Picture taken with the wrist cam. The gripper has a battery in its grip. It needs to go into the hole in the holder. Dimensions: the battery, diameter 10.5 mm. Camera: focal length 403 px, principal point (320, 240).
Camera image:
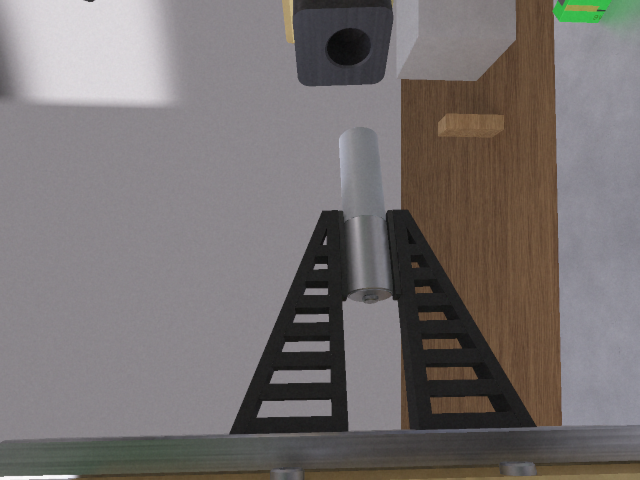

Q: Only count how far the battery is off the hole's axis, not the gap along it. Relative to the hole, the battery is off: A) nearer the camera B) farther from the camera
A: B

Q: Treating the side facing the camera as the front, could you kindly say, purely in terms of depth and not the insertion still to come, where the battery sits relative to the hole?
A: Behind it

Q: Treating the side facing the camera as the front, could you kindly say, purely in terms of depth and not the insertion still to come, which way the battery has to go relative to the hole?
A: Toward the front

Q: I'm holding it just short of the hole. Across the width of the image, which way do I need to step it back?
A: To the left.

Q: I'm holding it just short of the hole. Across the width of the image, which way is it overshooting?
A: To the right.

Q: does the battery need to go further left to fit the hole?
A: yes
